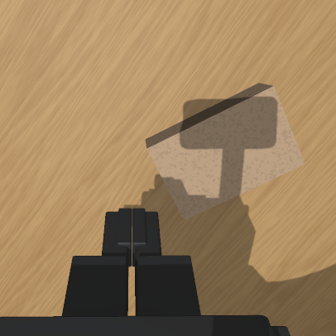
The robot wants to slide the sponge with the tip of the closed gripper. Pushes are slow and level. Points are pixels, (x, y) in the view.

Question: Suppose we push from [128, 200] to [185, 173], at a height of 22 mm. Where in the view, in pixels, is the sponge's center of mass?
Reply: [221, 151]

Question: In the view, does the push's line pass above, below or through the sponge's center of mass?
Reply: Through it

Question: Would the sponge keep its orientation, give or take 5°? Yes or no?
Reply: Yes
